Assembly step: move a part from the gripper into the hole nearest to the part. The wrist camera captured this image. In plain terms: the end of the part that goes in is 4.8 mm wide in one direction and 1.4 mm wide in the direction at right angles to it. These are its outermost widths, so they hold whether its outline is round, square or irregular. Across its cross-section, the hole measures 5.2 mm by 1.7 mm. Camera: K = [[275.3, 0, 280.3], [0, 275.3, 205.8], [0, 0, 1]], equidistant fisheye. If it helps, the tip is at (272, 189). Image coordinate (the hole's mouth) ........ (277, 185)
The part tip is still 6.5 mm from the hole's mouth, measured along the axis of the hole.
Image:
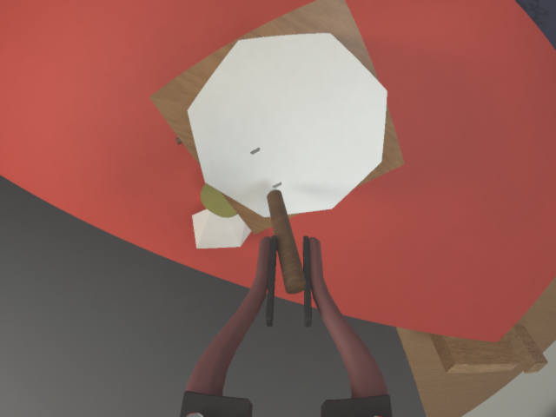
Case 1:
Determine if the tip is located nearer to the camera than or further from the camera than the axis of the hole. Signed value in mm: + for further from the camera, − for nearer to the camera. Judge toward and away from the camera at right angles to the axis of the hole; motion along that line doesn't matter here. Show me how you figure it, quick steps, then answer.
Tip at (272, 189), hole at (277, 185)
Gap along the axis ≈ 6.5 mm
Pushed straight in, it lands at (271, 182)
Its miss has a component of 3.7 px nearer to the camera
Scale that way ≈ 1.67 px/mm
Offset = 3.7 / 1.67 = 2.2 mm
Final answer: -2.2

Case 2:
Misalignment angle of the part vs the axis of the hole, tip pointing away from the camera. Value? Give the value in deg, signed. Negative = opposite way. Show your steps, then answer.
If it were straight, the part would be seen about 33° from end-on
It's seen about 33° from end-on
Its rear end leans 33 - 33 = 0°
Final answer: 0

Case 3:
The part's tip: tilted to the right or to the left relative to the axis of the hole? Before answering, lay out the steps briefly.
Tip at (272, 189)
50 mm back along its center line: (291, 266)
If it were straight, that would be at (282, 267)
The difference has a component of 9.0 px to the right
At about 2.89 px/mm, that's 9.0 / 2.89 = 3.1 mm
Its rear end leans asin(3.1 / 50) = 4° that way, so its tip points to the left
Final answer: left

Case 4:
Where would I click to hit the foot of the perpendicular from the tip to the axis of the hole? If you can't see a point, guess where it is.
(278, 192)
